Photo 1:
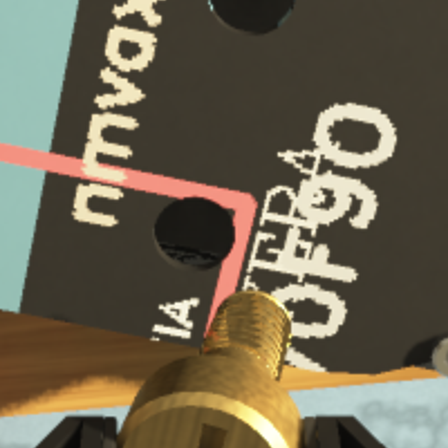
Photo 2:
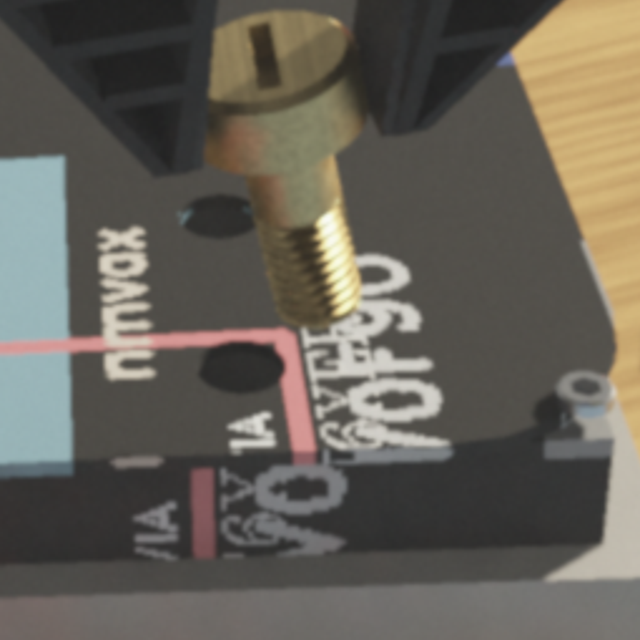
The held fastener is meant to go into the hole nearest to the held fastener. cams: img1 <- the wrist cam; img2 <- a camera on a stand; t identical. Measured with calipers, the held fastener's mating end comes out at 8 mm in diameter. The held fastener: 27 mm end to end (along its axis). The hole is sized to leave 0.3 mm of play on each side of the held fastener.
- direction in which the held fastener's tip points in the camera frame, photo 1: [0.19, -0.36, 0.91]
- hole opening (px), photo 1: (194, 234)
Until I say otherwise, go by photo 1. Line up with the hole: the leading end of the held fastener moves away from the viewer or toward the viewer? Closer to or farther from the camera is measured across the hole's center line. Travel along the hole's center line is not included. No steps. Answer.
toward
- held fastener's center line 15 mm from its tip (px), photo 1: (227, 401)
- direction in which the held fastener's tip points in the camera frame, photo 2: [0.30, 0.78, 0.54]
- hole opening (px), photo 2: (240, 366)
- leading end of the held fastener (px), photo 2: (319, 303)
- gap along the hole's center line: 9.8 mm
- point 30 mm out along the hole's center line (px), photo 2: (237, 93)
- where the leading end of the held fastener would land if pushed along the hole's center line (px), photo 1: (250, 280)
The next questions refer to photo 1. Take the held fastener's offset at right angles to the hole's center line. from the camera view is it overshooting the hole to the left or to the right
to the right
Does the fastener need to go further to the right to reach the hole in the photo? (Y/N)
N
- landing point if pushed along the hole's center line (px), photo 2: (318, 388)
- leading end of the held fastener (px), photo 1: (253, 323)
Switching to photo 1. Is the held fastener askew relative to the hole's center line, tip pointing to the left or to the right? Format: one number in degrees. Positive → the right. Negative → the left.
11
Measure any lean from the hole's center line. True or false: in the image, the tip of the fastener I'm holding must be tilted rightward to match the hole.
False
